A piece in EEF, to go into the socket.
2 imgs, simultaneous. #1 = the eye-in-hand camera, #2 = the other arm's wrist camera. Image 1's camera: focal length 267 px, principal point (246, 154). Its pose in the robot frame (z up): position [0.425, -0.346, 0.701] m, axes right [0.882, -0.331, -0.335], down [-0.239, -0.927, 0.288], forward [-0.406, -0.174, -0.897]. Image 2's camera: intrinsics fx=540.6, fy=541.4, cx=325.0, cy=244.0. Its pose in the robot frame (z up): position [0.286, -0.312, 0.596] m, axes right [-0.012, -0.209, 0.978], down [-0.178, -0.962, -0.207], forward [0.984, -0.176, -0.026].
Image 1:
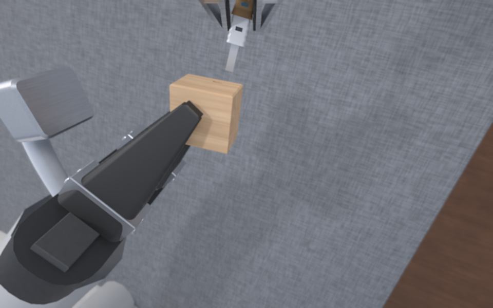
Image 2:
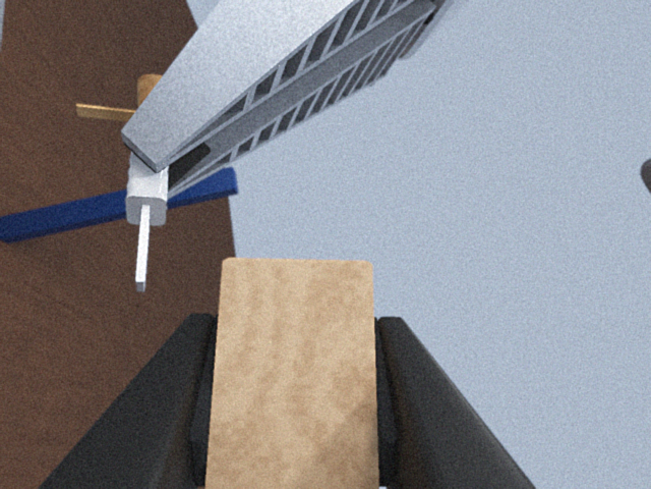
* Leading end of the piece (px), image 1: (228, 70)
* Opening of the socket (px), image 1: (217, 82)
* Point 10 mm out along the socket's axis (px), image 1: (219, 60)
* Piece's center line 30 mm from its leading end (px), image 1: (243, 9)
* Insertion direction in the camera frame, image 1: [-0.12, 0.84, 0.53]
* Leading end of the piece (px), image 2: (140, 286)
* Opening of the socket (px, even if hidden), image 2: (266, 293)
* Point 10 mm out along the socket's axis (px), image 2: (269, 235)
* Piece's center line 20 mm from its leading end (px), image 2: (148, 182)
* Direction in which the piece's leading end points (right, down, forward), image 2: [0.09, 0.88, -0.47]
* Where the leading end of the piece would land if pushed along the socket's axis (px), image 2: (139, 290)
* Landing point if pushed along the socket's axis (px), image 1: (228, 72)
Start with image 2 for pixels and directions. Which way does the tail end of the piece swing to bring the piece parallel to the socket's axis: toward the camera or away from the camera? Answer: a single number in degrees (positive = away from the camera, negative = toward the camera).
-8
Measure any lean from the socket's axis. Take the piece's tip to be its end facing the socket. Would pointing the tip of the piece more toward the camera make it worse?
Yes
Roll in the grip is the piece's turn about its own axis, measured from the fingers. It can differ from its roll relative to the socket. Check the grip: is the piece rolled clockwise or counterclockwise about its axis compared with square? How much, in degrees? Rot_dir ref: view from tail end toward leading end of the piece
Counterclockwise, 1 degree
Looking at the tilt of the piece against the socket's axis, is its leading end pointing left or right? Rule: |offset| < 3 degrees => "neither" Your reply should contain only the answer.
Right
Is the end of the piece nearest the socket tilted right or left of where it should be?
right
